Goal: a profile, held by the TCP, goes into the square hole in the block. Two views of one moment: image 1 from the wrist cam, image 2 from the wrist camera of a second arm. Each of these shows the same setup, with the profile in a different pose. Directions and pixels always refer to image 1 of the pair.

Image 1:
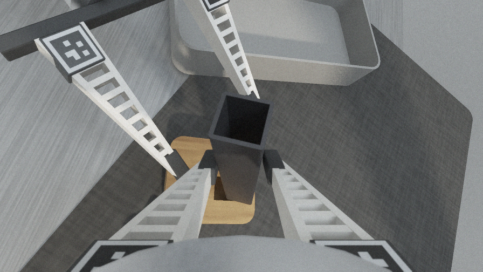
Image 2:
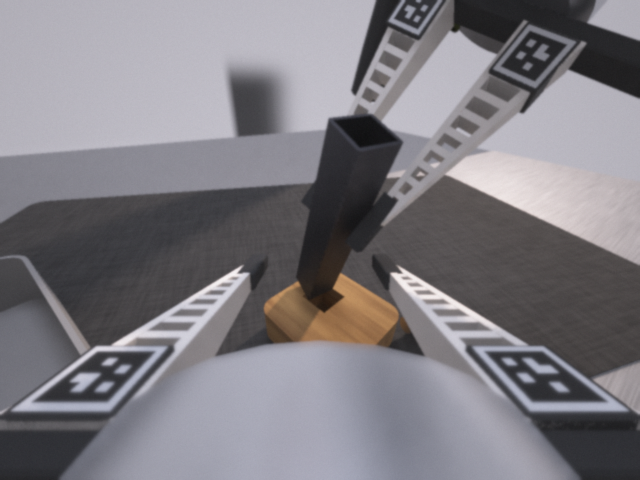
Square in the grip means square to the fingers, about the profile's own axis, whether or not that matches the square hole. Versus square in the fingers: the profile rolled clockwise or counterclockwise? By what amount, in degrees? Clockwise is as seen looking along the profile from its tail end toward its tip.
clockwise, 14°

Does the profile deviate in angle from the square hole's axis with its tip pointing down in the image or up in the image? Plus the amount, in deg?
down, 13°

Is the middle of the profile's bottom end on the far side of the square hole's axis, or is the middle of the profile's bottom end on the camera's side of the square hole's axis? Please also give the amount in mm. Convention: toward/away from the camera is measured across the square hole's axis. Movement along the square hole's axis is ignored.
far side, 9.8 mm

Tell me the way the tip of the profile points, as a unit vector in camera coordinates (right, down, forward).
[0.00, 0.42, 0.91]

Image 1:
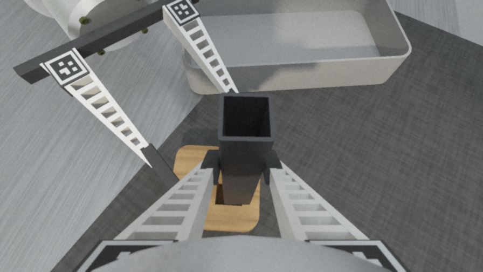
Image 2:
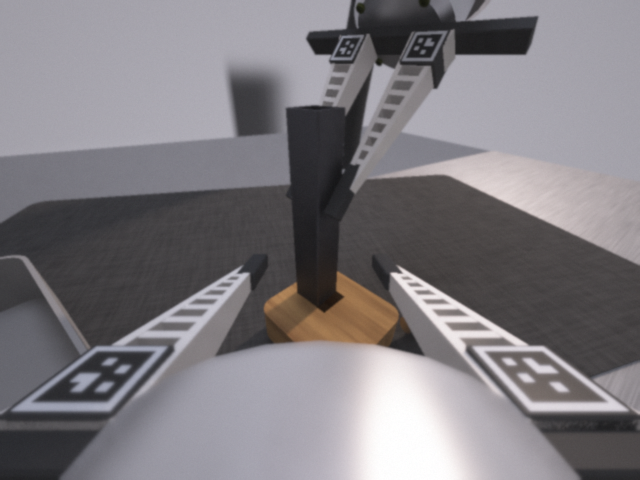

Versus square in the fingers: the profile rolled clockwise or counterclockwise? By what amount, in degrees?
0°

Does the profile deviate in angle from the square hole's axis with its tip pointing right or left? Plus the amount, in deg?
left, 1°

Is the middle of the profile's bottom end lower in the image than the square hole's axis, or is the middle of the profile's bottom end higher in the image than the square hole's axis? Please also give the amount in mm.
higher, 0.1 mm

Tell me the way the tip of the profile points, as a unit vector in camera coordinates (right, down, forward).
[-0.04, 0.44, 0.90]

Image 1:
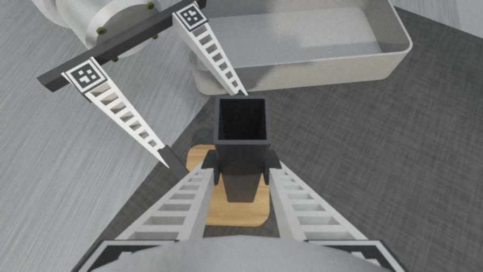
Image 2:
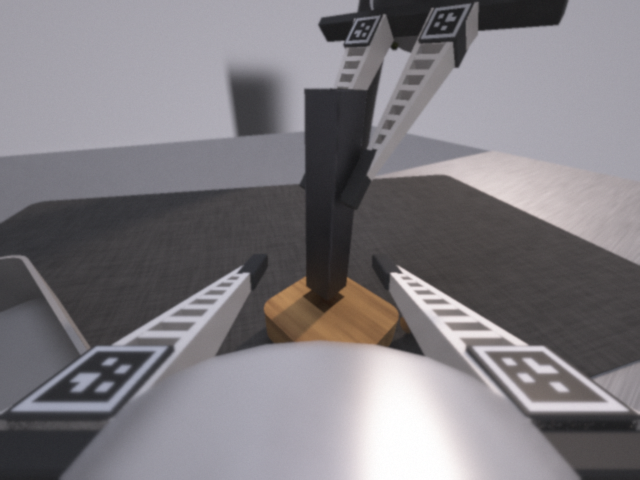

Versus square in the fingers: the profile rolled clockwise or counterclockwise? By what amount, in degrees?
0°

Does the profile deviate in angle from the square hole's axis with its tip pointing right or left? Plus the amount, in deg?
0°

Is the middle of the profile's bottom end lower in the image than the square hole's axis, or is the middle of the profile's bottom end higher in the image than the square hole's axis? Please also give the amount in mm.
lower, 2.8 mm

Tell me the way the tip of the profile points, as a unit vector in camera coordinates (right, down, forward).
[-0.01, 0.42, 0.91]

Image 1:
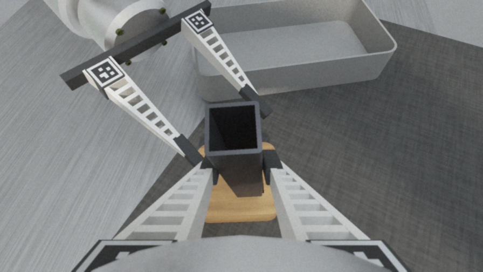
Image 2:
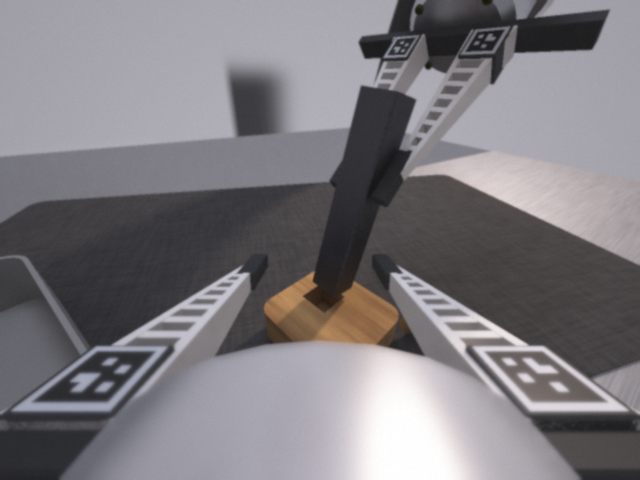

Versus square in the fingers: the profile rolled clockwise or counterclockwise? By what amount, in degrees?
counterclockwise, 2°

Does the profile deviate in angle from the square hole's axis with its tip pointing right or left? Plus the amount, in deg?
right, 3°

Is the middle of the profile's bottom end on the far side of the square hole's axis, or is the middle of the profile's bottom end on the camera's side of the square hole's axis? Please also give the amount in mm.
camera's side, 5.6 mm

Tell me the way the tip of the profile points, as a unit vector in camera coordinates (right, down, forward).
[0.08, 0.36, 0.93]
